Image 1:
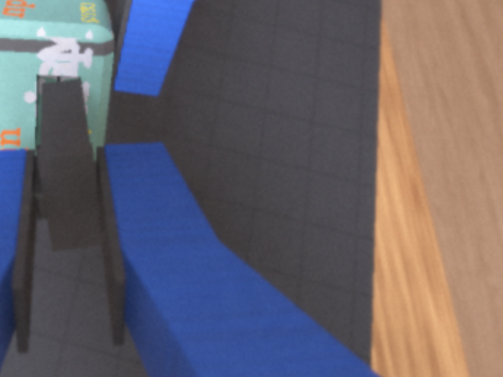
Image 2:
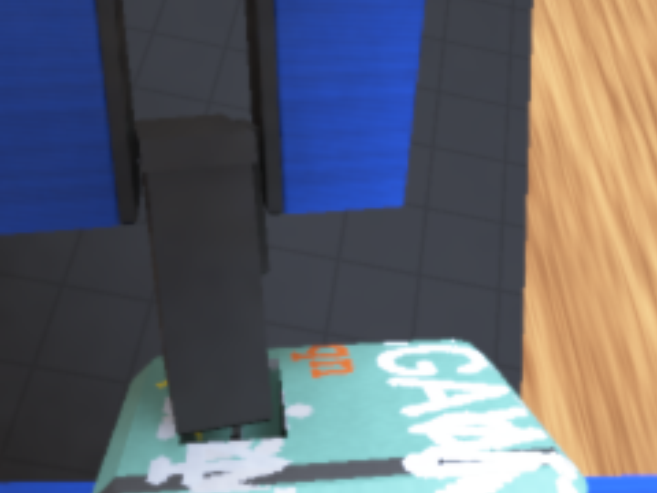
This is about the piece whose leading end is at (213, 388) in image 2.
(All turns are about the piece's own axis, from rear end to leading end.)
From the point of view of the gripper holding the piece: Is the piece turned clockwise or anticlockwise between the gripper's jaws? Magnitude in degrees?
4° anticlockwise
